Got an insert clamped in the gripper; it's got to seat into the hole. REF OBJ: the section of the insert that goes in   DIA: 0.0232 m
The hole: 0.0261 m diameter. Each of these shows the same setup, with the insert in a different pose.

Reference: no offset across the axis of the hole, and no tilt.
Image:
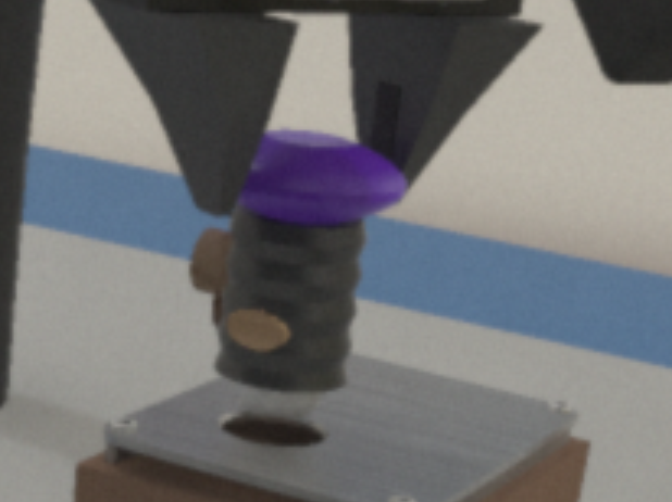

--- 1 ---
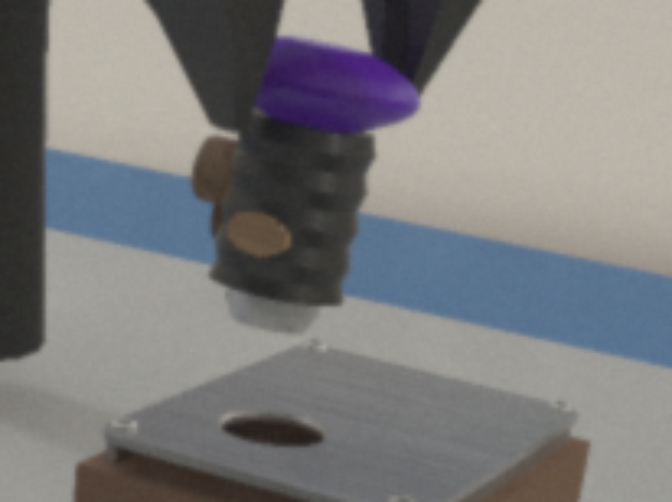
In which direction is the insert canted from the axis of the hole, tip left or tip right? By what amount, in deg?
left, 5°
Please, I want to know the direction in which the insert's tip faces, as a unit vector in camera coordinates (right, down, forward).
[-0.19, 0.92, 0.34]

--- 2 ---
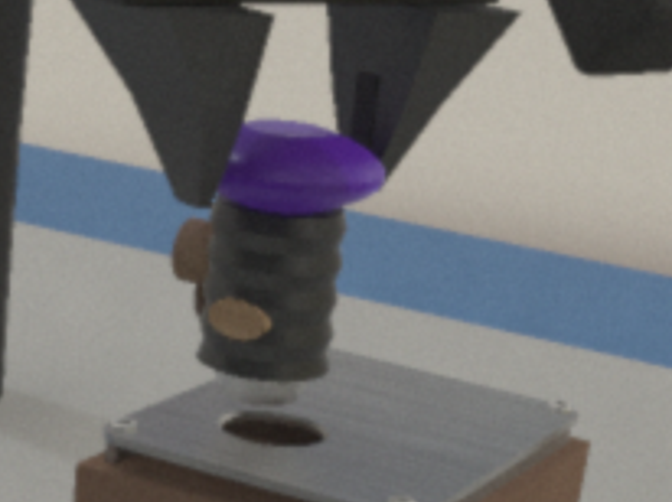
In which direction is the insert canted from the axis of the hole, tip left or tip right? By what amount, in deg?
right, 1°
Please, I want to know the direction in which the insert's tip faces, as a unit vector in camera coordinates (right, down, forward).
[-0.09, 0.91, 0.41]

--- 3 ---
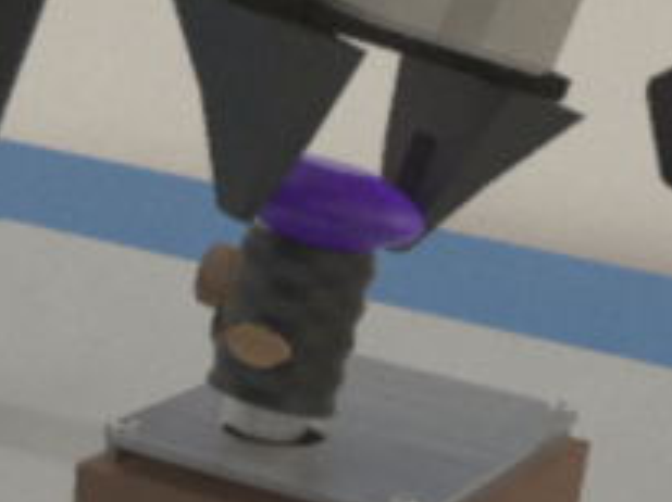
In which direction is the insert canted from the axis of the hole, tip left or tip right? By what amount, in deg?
left, 8°
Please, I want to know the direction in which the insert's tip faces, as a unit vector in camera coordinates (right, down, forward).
[-0.25, 0.91, 0.33]

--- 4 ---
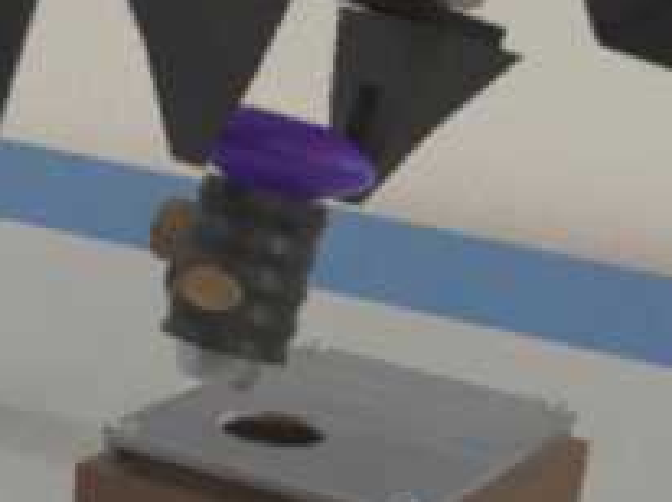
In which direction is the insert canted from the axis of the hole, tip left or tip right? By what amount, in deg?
left, 9°
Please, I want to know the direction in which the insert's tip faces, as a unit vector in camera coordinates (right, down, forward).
[-0.27, 0.93, 0.26]

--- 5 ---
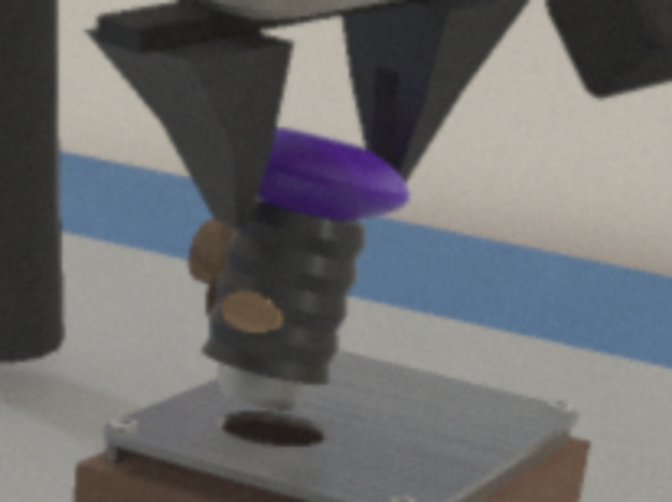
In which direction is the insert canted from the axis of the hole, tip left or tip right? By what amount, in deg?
left, 7°
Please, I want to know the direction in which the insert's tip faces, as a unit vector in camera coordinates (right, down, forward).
[-0.23, 0.93, 0.28]

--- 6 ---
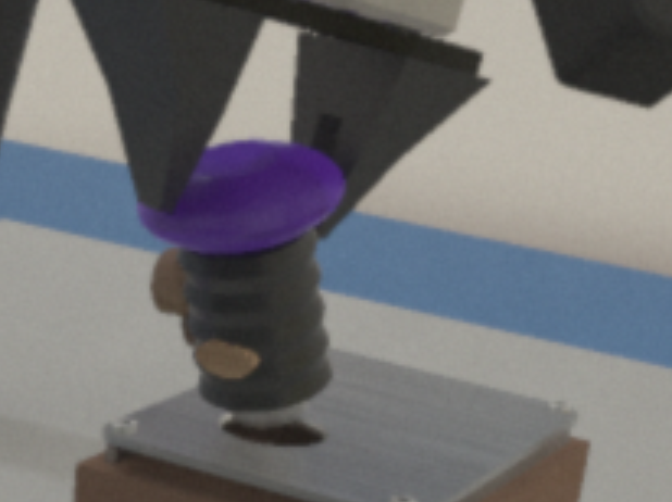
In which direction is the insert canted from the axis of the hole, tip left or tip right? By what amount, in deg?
right, 13°
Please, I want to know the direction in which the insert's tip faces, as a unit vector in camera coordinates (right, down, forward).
[0.14, 0.80, 0.58]

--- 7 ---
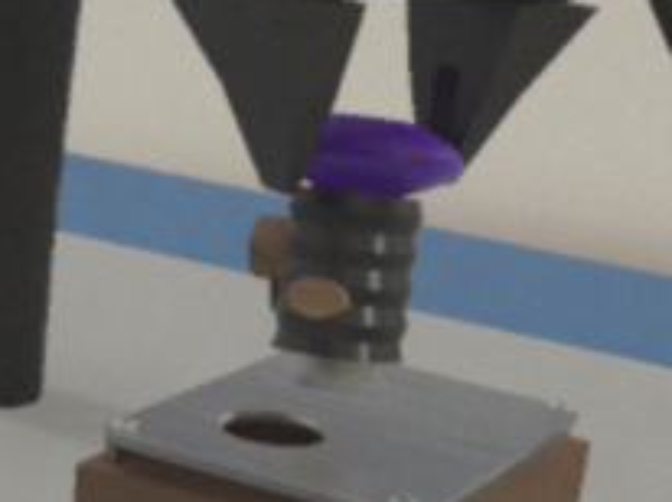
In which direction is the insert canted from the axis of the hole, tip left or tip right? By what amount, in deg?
0°
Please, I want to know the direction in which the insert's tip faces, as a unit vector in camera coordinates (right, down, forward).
[-0.12, 0.97, 0.23]
